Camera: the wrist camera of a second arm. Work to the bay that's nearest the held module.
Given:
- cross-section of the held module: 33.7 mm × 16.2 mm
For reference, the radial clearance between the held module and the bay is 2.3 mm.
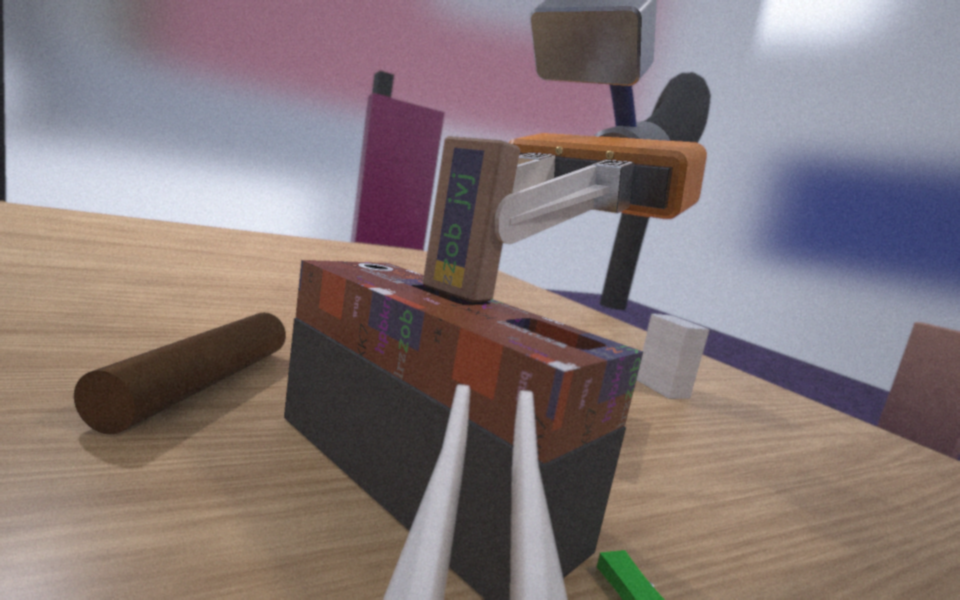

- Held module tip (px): (456, 293)
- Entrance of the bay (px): (450, 294)
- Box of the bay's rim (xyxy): [407, 284, 494, 305]
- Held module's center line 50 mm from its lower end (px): (474, 187)
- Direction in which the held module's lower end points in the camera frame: [-0.17, 0.97, 0.19]
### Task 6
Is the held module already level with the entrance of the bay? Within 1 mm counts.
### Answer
Yes
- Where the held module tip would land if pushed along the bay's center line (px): (456, 293)
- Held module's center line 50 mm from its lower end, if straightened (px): (474, 187)
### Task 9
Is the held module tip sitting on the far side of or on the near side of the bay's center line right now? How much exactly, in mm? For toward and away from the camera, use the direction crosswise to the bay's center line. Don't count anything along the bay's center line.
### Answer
Unclear from this view: probably between 3.0 mm to the near side and 8.0 mm to the far side. I'd look again from closer, or from another side.
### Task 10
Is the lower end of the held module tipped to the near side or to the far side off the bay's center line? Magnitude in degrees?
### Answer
0 deg
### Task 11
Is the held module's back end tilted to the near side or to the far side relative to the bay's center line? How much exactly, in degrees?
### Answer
0 deg
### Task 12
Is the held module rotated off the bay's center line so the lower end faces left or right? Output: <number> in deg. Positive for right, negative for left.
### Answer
0
